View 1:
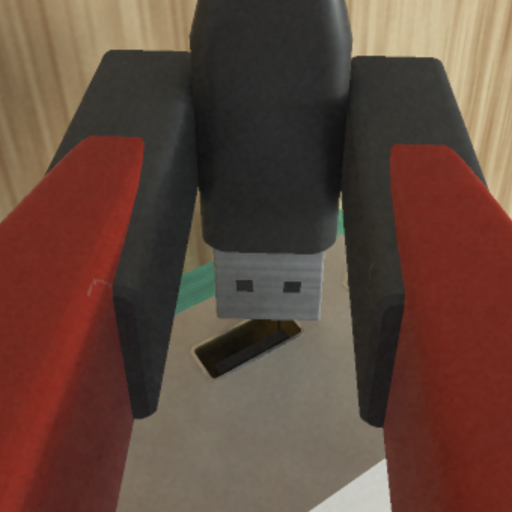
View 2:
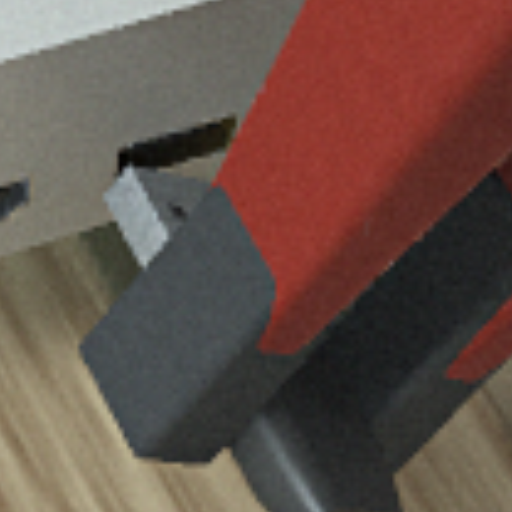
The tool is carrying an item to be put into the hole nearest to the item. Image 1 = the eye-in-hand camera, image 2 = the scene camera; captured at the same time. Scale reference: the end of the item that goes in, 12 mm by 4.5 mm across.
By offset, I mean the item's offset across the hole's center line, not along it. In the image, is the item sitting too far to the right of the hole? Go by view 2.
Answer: No

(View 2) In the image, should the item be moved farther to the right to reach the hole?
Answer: Yes

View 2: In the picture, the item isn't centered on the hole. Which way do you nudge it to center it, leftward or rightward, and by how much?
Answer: Rightward, 3.2 mm

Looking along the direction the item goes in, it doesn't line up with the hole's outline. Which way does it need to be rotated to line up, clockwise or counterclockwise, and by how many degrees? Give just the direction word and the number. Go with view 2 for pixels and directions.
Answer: counterclockwise 35

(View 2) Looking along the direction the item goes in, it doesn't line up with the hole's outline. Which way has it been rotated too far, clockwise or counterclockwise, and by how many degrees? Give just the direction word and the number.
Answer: clockwise 35

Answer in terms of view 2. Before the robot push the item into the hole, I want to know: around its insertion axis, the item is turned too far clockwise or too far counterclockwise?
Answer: Too far clockwise
